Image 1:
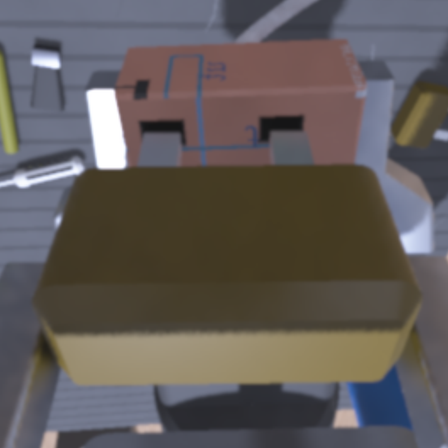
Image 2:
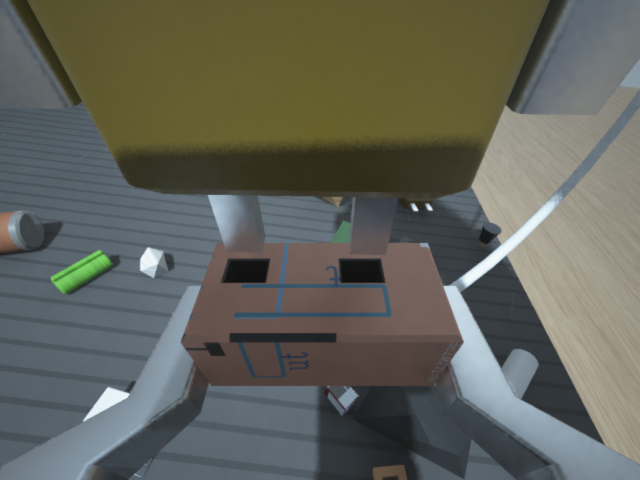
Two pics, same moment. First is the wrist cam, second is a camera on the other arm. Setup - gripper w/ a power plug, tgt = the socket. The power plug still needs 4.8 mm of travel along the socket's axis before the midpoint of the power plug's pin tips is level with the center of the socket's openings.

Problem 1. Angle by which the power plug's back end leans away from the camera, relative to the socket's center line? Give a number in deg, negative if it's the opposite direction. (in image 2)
0

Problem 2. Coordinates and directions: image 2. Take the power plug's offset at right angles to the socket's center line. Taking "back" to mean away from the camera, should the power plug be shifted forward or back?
forward

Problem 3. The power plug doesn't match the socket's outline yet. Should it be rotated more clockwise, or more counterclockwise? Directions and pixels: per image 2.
It should be rotated more counterclockwise.
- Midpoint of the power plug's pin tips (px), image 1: (225, 140)
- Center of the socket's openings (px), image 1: (222, 131)
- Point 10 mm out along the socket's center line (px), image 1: (222, 164)
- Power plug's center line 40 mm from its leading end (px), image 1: (227, 341)
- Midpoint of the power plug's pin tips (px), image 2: (306, 247)
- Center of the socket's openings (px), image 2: (303, 270)
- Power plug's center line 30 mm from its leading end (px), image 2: (296, 61)
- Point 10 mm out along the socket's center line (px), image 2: (301, 232)
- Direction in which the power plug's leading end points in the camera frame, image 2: [0.00, 0.72, 0.69]
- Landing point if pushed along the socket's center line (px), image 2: (307, 264)
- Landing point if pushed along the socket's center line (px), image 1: (225, 125)

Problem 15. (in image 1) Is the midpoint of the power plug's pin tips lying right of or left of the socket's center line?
Right

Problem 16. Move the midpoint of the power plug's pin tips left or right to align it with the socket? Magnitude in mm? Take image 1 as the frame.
Left, 0.6 mm
